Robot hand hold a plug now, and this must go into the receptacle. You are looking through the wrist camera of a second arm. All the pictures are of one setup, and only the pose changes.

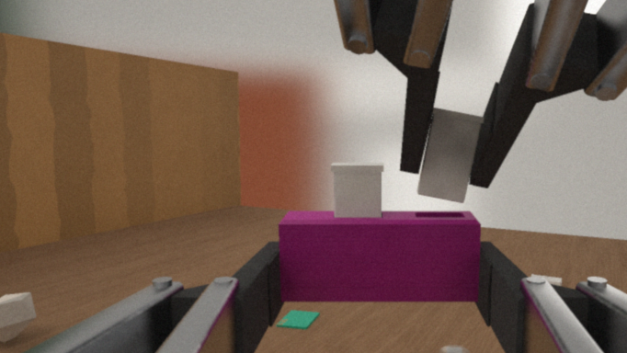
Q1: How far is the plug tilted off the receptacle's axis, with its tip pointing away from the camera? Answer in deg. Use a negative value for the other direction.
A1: -2
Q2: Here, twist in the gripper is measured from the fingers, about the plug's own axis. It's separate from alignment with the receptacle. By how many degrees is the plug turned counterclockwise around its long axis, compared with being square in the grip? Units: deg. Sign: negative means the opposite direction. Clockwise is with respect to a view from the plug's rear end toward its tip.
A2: 2
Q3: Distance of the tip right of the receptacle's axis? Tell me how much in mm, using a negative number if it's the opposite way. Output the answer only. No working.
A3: 0.0

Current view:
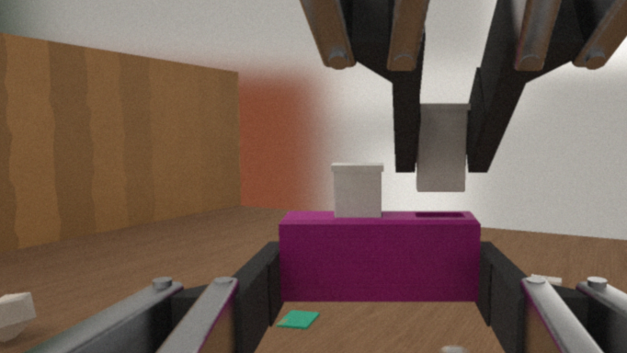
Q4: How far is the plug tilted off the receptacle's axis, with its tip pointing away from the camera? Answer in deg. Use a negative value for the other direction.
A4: 0
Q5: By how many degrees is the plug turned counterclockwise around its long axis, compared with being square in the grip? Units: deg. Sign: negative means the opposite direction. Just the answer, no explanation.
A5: 0
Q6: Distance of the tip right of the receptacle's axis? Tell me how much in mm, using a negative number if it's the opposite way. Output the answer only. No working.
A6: 0.0

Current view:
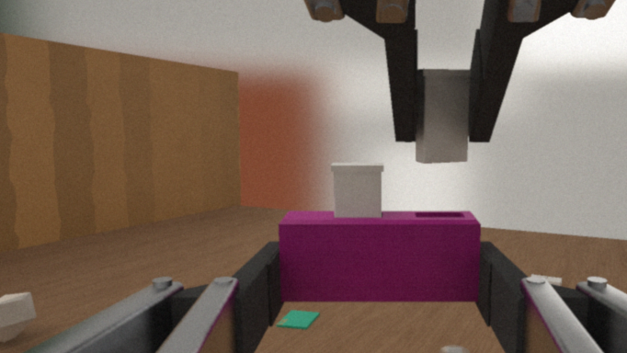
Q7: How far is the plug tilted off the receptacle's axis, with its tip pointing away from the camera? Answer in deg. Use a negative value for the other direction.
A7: 0
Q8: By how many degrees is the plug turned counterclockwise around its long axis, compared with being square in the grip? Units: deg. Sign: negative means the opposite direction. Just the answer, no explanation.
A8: 24
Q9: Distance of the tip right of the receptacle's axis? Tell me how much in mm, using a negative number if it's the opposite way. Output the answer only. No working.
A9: 0.2

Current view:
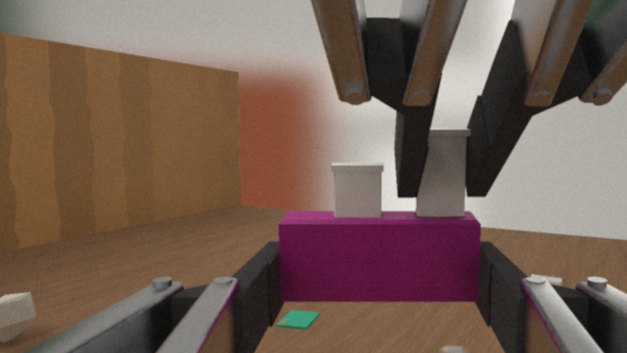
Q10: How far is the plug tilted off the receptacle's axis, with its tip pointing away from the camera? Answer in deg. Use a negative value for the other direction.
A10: 0
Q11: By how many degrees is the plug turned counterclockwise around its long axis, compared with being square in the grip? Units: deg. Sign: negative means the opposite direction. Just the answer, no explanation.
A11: -4
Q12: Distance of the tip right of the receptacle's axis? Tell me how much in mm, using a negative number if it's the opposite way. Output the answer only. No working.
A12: 0.0

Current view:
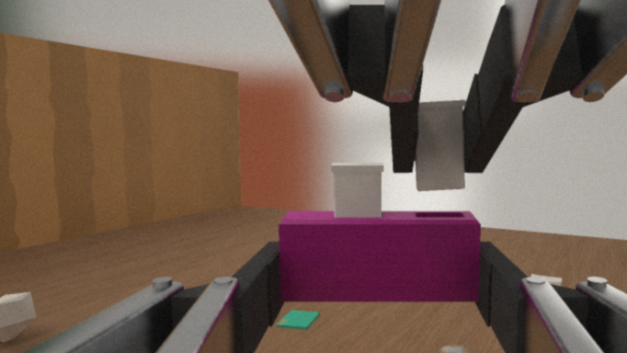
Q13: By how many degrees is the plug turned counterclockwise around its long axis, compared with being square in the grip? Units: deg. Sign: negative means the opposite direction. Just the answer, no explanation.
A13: 0
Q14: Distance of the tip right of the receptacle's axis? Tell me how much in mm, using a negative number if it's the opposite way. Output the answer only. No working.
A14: 0.0

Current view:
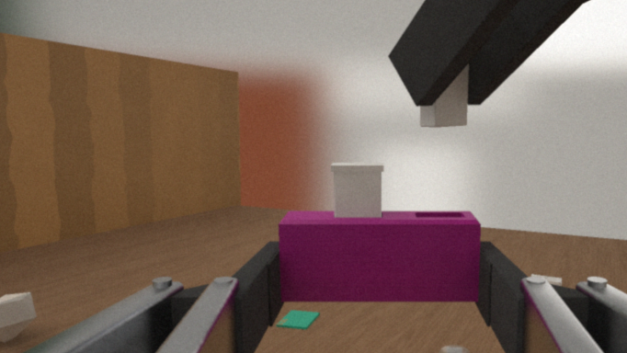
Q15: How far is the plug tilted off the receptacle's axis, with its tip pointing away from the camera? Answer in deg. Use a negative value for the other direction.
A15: 0
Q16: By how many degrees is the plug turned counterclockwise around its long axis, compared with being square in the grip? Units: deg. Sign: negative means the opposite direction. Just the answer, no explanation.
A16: 2
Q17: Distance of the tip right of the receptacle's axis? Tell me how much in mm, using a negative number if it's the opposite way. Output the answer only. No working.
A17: 0.7

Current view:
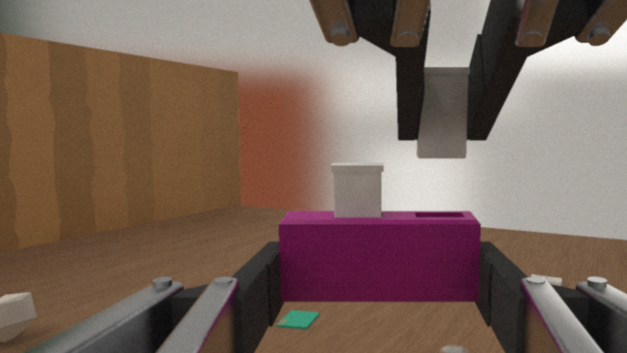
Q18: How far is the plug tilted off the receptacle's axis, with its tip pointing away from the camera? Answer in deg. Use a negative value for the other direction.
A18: 0
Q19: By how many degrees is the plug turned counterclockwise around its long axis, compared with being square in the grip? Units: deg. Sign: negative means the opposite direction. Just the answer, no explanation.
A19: 0
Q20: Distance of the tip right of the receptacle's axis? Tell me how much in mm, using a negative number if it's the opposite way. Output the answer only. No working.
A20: 0.0

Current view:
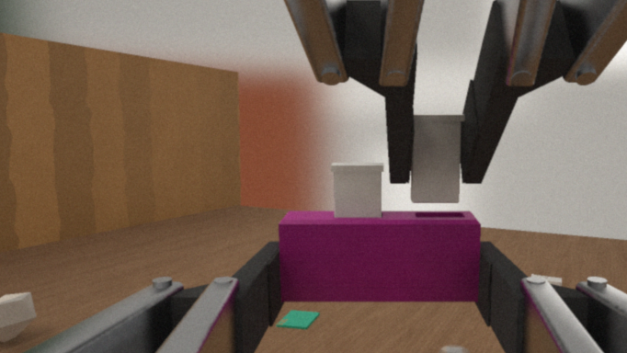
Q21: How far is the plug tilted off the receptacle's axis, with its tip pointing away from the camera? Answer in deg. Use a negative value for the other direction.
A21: 0
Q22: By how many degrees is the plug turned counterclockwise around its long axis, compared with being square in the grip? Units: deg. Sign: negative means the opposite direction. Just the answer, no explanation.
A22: 0
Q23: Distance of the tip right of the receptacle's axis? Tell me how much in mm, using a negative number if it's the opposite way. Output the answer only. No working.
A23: -1.8
